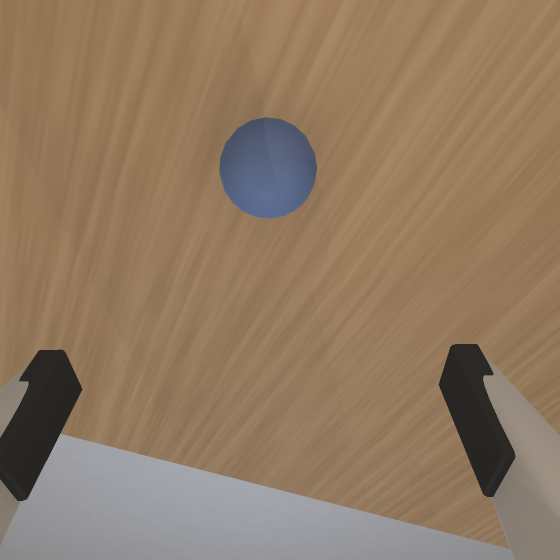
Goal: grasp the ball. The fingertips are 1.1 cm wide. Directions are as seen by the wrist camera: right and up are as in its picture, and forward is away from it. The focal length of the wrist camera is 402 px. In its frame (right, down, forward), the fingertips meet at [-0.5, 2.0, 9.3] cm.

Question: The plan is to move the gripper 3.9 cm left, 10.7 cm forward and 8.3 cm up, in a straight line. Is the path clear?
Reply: No
